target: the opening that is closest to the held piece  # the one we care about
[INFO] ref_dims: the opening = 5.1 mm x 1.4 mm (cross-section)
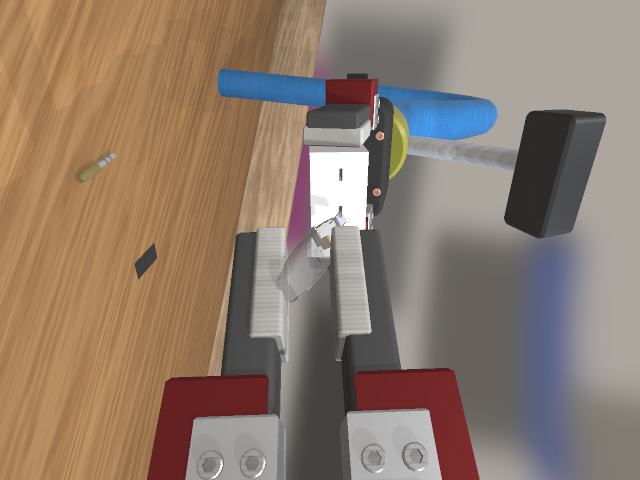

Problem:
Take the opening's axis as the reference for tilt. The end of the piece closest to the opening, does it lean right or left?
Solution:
It leans right.
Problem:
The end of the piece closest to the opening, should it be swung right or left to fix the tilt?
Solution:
It should be swung left.
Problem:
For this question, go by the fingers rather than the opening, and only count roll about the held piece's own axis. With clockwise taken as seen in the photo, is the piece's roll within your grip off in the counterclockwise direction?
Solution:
Yes
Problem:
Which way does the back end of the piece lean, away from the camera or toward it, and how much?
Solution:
Toward the camera, 7 degrees.
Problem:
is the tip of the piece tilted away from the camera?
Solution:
yes
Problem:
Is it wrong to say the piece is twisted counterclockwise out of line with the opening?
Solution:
No
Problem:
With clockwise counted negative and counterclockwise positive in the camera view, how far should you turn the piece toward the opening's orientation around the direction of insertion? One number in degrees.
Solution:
-30°
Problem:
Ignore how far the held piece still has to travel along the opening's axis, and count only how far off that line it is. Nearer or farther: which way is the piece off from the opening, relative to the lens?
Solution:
Nearer
